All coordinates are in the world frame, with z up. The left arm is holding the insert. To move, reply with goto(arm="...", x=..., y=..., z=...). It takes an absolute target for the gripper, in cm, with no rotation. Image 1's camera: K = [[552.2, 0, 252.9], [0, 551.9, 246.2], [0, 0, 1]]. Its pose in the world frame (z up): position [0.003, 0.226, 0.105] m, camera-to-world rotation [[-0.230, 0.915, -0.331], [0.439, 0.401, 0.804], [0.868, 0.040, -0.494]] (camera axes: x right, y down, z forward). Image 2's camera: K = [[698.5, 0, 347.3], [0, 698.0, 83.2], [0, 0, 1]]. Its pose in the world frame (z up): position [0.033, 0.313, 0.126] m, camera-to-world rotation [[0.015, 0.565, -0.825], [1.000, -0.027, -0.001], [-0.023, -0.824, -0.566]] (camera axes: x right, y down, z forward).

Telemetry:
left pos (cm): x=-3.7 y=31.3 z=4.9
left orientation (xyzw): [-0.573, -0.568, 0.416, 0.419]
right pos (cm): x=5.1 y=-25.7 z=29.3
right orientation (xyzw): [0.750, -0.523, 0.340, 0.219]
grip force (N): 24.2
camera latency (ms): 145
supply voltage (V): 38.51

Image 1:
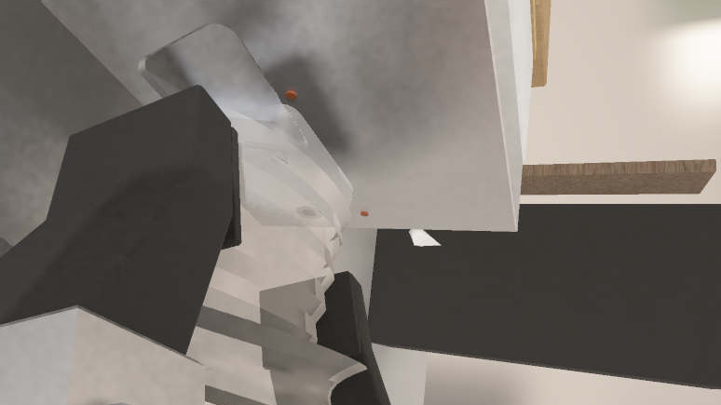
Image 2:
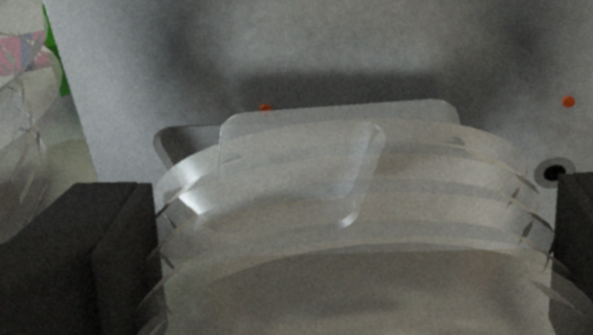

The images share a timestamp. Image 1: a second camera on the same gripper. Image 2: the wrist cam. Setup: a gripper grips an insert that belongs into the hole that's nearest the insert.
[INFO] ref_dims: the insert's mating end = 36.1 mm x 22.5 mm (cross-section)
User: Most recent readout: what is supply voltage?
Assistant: 38.51 V
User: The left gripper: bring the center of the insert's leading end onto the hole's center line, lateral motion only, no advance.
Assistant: goto(arm="left", x=-3.7, y=30.1, z=4.0)
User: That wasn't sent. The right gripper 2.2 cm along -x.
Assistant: goto(arm="right", x=2.9, y=-25.7, z=29.3)
